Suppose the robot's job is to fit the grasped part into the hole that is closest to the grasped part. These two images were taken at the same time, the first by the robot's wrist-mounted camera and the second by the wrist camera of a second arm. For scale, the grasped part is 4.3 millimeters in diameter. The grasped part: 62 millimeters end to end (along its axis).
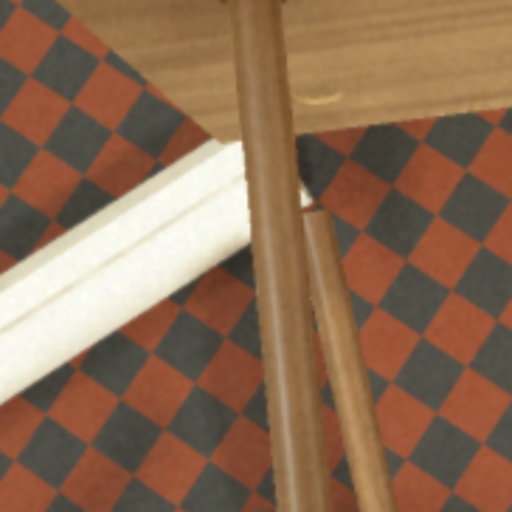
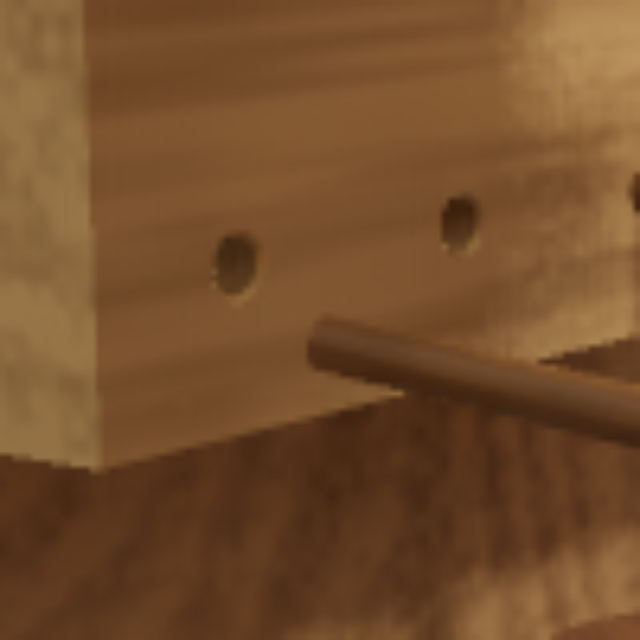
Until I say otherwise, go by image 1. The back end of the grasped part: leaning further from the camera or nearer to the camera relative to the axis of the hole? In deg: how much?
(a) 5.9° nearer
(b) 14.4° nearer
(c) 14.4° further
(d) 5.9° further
d
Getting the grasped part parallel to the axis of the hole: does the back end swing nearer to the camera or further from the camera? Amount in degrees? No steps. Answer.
Nearer, 5.9°
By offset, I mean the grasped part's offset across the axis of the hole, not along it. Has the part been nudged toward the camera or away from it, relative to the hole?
Away from it
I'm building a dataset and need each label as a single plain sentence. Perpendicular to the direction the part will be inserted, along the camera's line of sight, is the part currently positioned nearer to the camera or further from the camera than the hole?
It is positioned further from the camera.
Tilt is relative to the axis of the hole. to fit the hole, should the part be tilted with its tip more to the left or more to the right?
right
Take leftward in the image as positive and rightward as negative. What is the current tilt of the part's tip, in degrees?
6.7°
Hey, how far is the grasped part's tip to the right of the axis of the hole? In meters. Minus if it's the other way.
-0.0021
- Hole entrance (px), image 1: [318, 95]
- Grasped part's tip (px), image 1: [311, 214]
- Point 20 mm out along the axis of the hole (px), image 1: [337, 275]
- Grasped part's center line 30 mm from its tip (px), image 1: [370, 471]
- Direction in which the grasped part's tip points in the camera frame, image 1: [-0.22, -0.98, -0.02]
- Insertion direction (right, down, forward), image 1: [-0.12, -0.99, 0.10]
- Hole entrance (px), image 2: [239, 266]
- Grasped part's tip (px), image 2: [325, 342]
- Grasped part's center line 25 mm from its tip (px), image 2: [604, 409]
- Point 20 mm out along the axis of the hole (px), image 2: [428, 284]
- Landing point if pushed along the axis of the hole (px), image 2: [214, 330]
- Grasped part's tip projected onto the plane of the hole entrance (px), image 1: [301, 111]
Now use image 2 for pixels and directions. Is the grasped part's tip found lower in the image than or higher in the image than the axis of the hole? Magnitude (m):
Lower, 0.0051 m
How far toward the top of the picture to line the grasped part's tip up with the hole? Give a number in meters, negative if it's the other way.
0.0051
